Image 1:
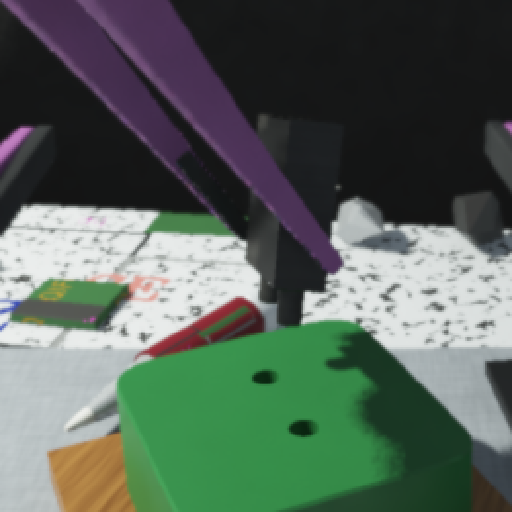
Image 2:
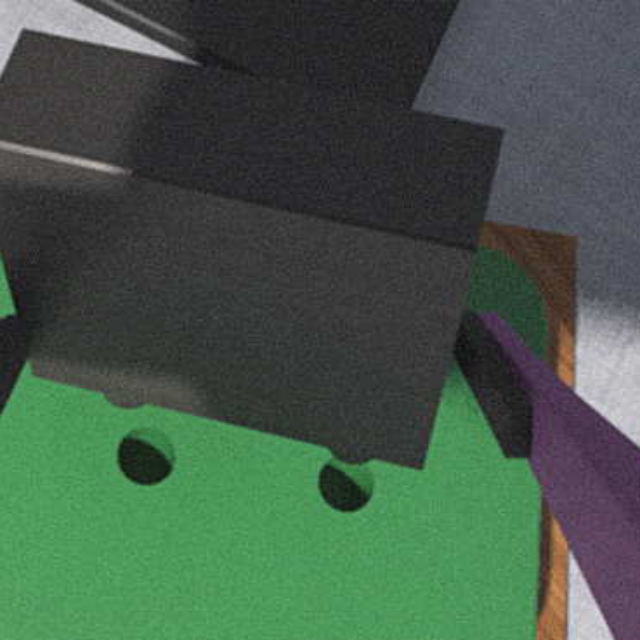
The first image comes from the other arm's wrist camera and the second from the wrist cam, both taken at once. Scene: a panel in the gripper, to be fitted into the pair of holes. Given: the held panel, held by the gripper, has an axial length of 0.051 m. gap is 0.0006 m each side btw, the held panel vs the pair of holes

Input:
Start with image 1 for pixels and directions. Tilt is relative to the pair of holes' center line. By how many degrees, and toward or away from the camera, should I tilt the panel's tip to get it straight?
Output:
16 degrees, away from the camera.
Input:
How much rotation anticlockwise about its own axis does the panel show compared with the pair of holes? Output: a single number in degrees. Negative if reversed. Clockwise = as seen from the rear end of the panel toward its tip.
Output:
-11
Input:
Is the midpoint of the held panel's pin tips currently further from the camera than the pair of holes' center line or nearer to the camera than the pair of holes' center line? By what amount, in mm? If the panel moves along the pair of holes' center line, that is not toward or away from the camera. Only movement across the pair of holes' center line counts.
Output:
Further, 6 mm
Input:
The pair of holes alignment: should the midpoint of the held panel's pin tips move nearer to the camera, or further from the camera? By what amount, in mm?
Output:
Nearer, 6 mm
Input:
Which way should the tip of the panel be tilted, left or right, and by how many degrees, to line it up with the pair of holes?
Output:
Right, 9 degrees
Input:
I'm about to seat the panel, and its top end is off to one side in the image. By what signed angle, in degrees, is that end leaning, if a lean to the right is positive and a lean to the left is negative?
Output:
9°
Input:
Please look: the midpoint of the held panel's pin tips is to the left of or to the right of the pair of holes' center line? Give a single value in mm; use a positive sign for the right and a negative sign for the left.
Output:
0
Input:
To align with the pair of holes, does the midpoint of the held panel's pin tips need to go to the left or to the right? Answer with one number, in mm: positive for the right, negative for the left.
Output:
0
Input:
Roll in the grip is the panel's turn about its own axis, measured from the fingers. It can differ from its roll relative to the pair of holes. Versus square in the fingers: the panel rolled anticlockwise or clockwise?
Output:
Clockwise
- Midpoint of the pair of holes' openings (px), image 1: (284, 401)
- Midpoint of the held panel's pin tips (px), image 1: (278, 312)
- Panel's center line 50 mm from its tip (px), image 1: (298, 122)
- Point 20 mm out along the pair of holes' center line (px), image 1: (280, 333)
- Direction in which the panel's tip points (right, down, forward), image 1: [-0.10, 0.99, 0.03]
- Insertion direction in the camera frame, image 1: [0.05, 0.95, 0.32]
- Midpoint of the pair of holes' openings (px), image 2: (247, 470)
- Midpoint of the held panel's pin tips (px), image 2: (241, 413)
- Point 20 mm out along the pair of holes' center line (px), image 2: (279, 439)
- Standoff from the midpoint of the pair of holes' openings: 23 mm
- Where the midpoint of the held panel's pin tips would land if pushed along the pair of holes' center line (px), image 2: (208, 451)
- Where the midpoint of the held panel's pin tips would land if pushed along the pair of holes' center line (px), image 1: (282, 389)
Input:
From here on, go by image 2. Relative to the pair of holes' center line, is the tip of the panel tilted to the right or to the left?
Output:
Right
